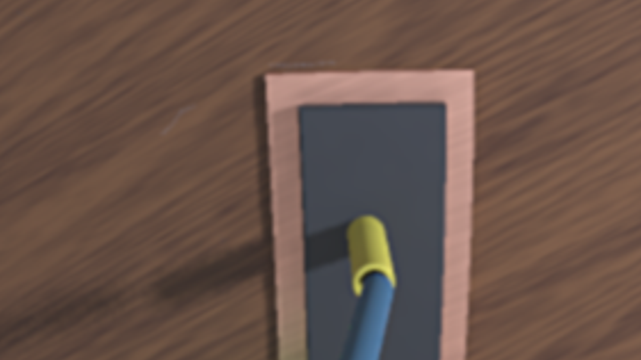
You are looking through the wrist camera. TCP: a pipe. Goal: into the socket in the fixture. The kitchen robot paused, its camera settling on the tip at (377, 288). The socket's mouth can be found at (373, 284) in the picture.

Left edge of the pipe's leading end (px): (362, 289)
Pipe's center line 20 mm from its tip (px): (369, 320)
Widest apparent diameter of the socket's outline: 32 px
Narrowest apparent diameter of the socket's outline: 29 px
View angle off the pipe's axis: 24°
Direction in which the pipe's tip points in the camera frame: [0.25, -0.41, 0.87]
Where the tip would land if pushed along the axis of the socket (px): (374, 270)
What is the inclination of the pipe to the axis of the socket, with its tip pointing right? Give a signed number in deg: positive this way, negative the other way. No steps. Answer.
9
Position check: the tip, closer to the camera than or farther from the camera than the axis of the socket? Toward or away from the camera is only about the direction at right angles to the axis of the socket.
Closer
